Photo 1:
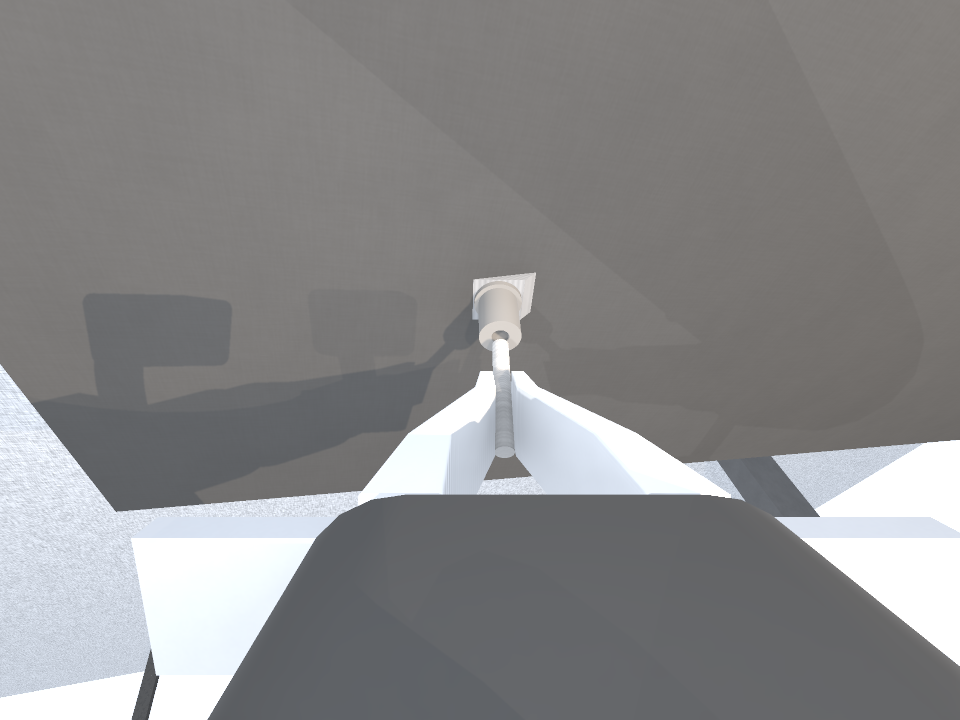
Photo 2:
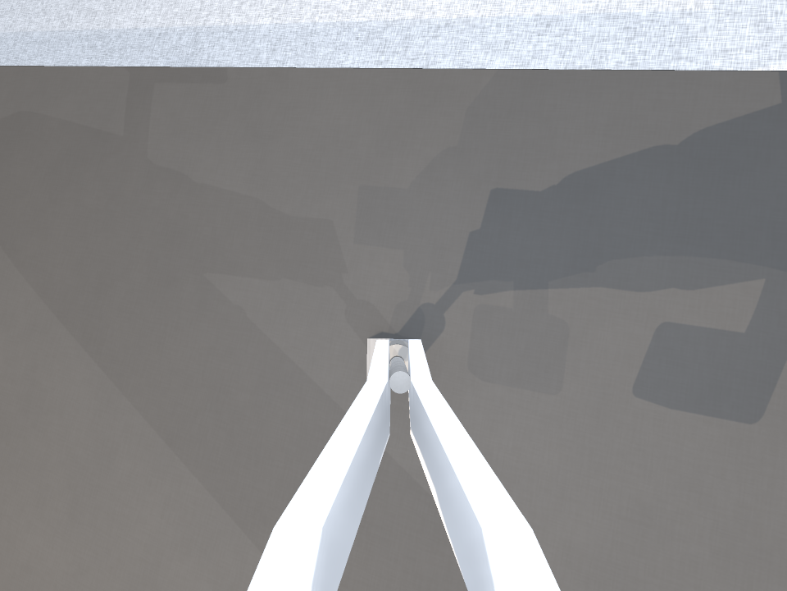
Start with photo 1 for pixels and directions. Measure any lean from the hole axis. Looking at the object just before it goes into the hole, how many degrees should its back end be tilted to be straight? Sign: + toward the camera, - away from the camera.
-2°

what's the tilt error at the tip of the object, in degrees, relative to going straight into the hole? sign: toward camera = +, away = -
-2°
